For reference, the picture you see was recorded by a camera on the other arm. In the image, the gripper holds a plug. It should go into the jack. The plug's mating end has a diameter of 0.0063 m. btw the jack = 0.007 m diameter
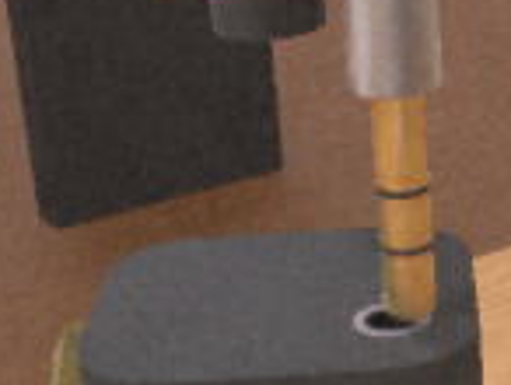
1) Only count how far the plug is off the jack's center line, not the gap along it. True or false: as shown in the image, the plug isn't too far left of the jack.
True
